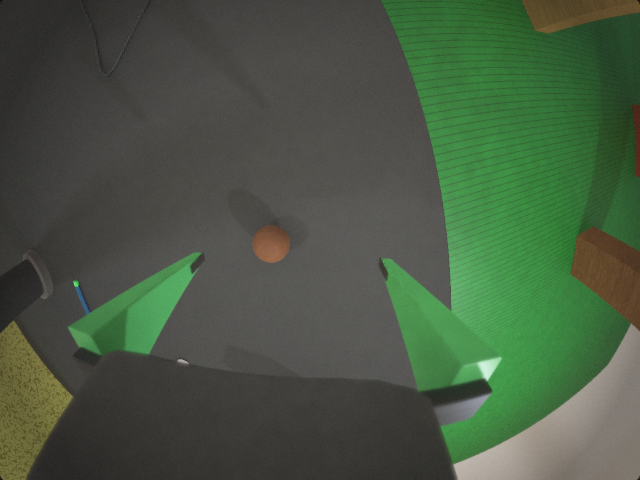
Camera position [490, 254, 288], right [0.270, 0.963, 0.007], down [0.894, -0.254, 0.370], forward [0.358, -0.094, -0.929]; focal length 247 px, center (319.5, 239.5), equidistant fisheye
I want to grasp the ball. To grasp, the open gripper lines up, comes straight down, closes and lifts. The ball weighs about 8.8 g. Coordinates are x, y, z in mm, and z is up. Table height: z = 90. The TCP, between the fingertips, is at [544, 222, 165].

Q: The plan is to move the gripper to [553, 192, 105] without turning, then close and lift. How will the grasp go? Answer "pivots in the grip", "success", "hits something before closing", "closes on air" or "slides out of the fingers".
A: success

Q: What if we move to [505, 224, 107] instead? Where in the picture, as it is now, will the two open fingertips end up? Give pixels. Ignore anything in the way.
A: [219, 178] and [353, 179]

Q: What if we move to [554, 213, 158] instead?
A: [205, 267] and [365, 273]
